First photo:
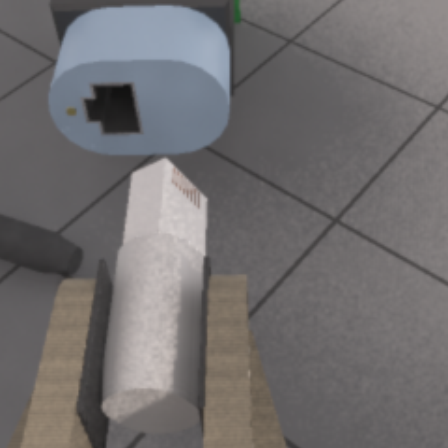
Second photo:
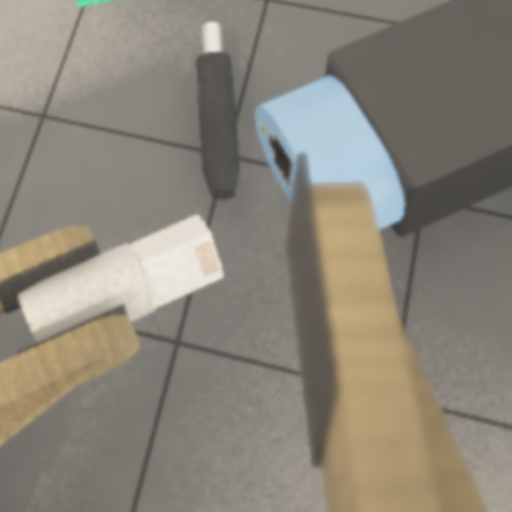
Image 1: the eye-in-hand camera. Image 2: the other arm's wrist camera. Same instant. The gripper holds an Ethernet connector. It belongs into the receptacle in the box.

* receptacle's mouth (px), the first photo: (117,109)
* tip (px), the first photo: (170,185)
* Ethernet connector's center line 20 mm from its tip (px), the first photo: (162,287)
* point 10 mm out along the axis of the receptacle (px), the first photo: (110,147)
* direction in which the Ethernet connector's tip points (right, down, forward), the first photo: [-0.01, -0.72, 0.69]
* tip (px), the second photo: (211,245)
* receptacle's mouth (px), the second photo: (282,160)
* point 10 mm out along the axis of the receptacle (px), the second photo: (240,179)
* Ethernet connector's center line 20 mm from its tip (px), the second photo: (119,286)
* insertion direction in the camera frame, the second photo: [0.91, -0.37, 0.17]
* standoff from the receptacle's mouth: 22.2 mm
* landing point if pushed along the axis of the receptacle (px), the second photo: (309,200)
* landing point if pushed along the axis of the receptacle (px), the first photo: (177,95)
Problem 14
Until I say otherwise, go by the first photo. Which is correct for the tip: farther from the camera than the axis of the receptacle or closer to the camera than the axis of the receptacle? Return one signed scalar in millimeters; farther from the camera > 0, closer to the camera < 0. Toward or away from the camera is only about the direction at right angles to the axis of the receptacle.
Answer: -5.4
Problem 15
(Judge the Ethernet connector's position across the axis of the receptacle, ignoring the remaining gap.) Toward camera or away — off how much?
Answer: 5.4 mm toward the camera.
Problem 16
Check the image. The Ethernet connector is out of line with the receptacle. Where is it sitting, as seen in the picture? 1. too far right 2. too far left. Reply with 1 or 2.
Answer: 1
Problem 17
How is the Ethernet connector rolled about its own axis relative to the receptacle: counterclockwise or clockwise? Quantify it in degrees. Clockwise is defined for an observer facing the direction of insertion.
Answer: 30° counterclockwise
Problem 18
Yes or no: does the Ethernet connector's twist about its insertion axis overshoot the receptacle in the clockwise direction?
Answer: No
